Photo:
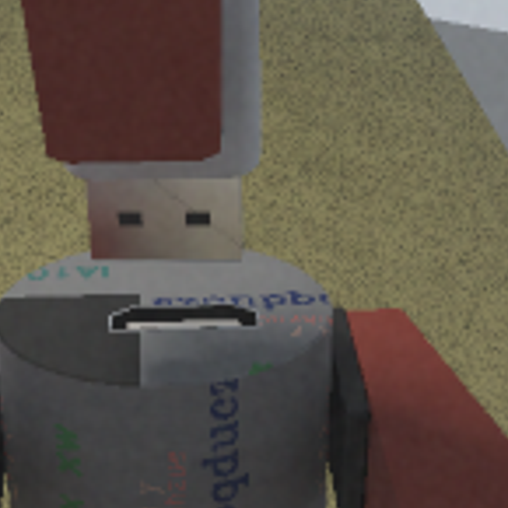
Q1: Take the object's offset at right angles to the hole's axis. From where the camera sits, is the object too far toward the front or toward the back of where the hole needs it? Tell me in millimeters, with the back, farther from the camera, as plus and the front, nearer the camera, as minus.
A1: -6.6 mm

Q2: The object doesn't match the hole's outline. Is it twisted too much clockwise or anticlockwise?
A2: clockwise

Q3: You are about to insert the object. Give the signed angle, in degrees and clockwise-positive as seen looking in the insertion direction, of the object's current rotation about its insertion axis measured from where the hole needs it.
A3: +7°

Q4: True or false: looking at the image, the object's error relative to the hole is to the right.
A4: False

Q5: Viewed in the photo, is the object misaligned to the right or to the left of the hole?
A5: Left

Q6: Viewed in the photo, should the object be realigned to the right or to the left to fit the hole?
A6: Right
